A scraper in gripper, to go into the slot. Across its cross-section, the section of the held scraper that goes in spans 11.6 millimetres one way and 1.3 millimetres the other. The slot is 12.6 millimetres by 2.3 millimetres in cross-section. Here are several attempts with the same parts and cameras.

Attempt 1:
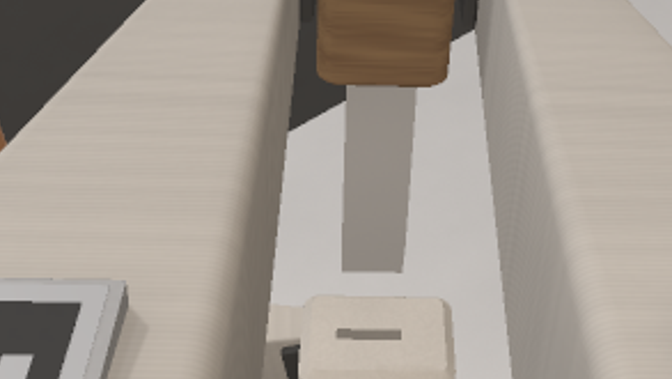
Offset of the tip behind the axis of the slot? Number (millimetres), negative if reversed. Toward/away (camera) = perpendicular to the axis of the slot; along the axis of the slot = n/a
0
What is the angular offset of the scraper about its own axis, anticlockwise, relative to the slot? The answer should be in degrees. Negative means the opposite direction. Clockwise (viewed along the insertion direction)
0
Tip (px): [372, 270]
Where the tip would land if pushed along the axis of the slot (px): [369, 334]

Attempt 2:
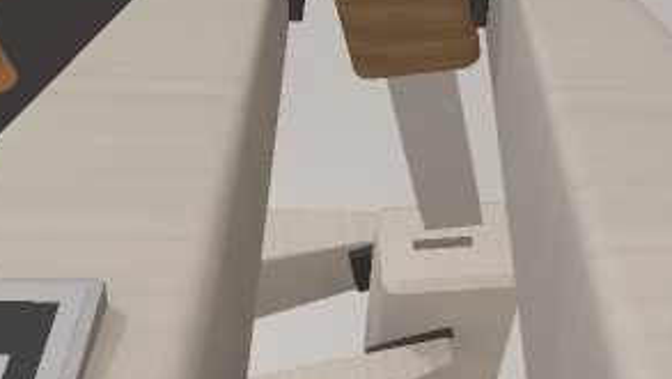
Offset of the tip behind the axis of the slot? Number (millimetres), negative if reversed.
-6
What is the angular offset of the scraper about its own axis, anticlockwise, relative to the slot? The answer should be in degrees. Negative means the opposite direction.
-6
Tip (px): [453, 226]
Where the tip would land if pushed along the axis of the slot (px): [445, 270]

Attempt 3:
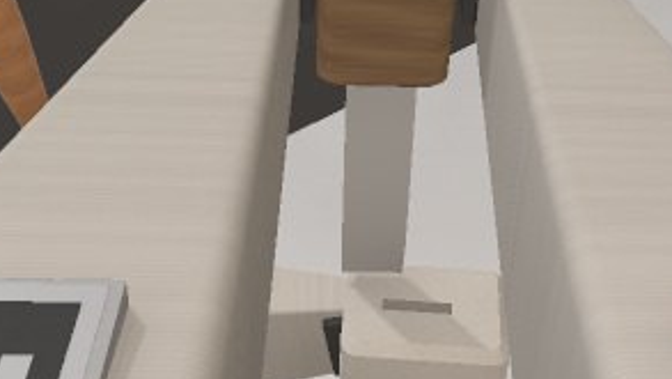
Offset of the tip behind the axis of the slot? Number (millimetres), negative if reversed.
+6
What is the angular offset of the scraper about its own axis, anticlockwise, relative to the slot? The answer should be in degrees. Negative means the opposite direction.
+3
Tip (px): [372, 270]
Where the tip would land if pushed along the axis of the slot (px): [372, 274]

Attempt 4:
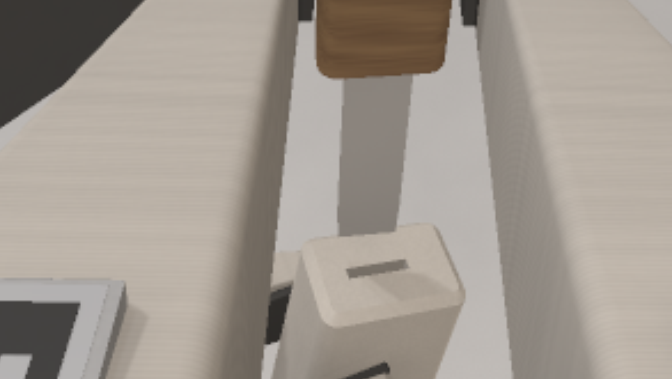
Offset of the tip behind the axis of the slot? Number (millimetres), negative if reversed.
+2
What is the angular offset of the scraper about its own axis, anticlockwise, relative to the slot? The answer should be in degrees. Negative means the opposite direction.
-10
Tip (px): [366, 233]
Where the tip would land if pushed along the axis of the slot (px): [360, 255]

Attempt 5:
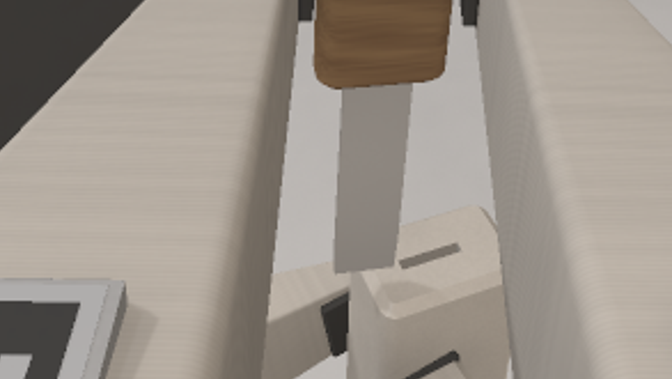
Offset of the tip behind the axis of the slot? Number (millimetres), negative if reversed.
-7
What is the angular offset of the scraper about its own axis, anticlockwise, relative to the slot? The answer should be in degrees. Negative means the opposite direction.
-12
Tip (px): [364, 269]
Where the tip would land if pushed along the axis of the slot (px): [363, 280]
